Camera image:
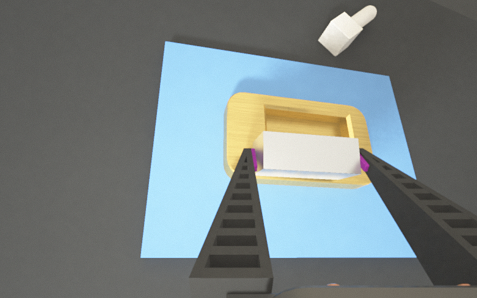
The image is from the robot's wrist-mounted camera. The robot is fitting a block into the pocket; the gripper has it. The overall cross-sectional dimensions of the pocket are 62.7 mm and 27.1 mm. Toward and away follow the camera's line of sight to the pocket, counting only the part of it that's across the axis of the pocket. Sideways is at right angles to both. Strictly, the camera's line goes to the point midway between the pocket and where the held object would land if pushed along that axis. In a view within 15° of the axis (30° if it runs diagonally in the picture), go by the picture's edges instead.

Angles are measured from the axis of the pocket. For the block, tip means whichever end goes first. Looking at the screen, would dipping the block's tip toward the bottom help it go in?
Yes
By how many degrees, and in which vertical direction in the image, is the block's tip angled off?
4° up
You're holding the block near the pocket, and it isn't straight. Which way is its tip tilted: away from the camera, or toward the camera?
away
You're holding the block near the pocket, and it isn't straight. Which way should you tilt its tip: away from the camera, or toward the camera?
toward
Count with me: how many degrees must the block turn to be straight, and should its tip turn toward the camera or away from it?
7 degrees, toward the camera.
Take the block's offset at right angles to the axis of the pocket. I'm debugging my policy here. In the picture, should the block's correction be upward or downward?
Upward
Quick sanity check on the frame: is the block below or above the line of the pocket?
Below
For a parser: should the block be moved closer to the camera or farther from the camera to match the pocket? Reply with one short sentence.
It should be moved farther from the camera.
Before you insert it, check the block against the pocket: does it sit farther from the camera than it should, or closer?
Closer
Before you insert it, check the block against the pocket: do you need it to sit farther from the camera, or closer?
Farther
